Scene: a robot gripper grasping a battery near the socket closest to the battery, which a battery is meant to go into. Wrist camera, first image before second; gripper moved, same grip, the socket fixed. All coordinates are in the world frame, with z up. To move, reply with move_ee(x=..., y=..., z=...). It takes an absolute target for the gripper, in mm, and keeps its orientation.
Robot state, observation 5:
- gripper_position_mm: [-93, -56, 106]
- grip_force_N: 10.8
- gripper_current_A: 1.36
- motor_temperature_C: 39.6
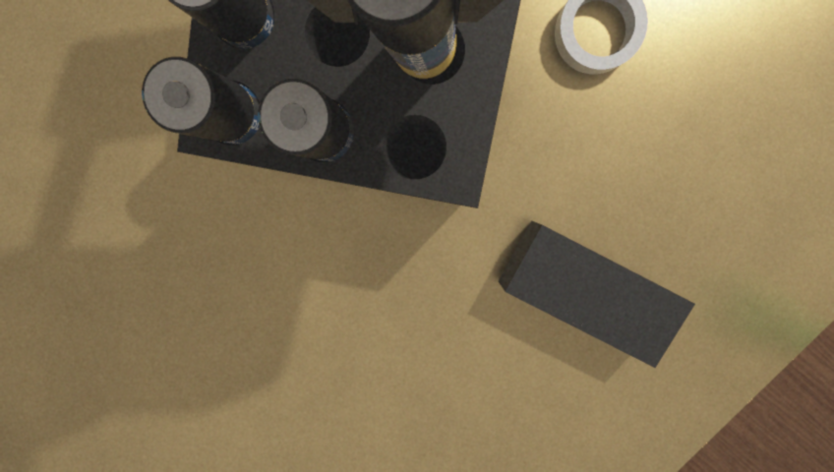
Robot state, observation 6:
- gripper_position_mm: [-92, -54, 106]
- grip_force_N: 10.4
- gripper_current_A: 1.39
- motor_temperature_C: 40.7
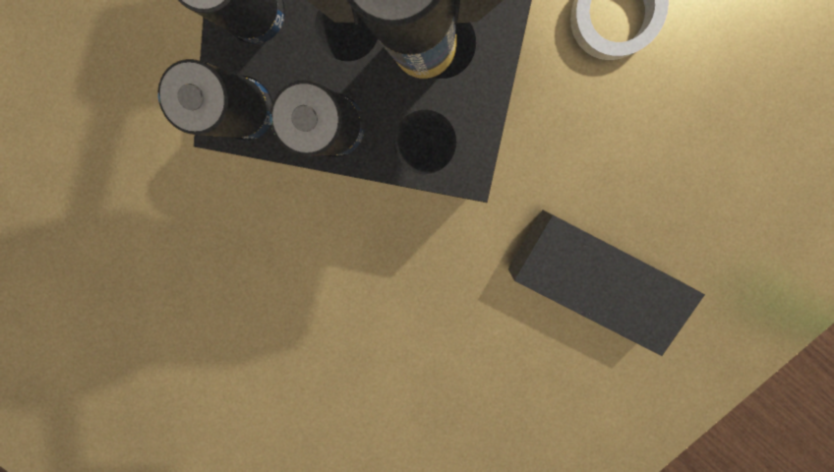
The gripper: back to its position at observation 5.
move_ee(x=-93, y=-56, z=106)
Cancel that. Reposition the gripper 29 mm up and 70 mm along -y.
move_ee(x=-92, y=-124, z=135)
